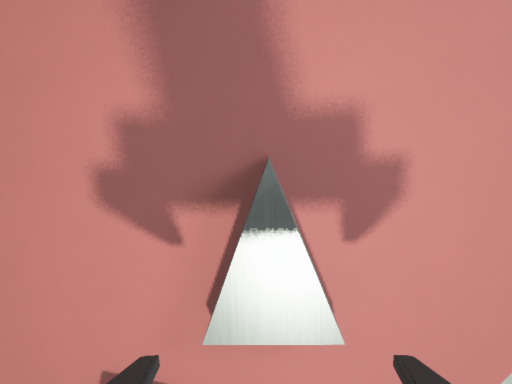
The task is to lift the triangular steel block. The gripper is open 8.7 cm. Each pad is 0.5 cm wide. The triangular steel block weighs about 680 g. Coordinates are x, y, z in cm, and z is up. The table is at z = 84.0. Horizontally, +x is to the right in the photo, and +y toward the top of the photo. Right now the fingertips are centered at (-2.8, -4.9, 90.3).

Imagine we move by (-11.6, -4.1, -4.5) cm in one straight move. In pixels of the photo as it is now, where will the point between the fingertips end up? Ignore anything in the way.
(66, 356)

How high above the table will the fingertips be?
1.8 cm

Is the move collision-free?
Yes.
